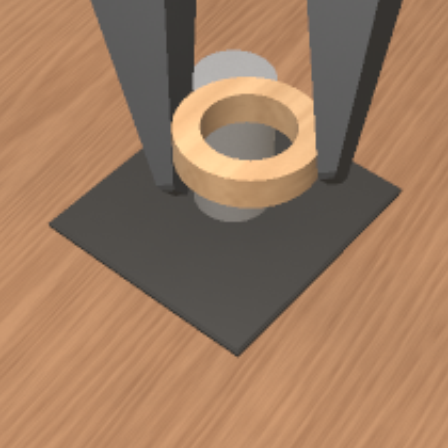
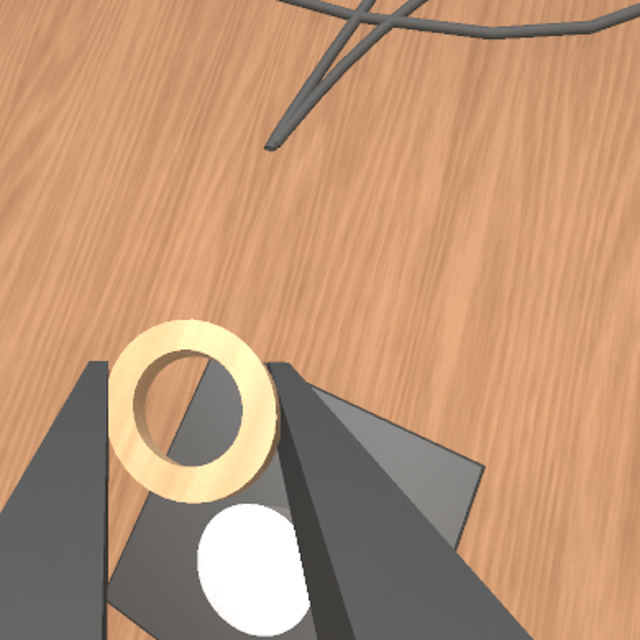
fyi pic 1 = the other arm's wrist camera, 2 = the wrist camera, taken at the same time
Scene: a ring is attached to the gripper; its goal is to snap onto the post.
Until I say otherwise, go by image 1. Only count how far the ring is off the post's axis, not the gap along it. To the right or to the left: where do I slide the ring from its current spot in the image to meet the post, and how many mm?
To the left, 3.6 mm
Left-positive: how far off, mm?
-3.6 mm
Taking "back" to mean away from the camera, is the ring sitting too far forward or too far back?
too far forward
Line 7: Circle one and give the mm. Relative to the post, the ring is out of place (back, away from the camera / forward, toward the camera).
Forward, toward the camera, 28.5 mm
